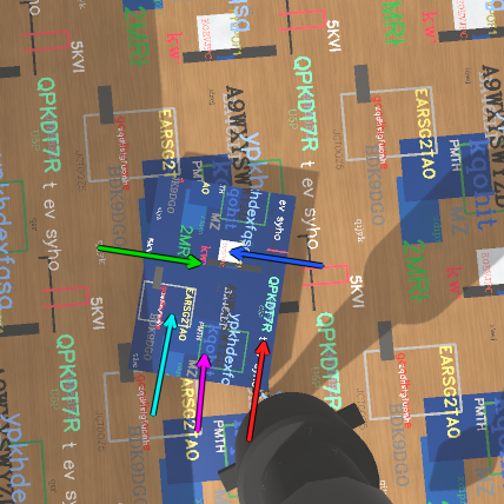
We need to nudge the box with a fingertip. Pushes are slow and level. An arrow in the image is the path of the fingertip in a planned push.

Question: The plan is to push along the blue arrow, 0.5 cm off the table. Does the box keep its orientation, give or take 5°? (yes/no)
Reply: no

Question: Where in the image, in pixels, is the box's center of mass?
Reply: [212, 282]

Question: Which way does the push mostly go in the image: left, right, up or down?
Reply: left

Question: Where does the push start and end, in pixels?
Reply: From [321, 265] to [232, 252]
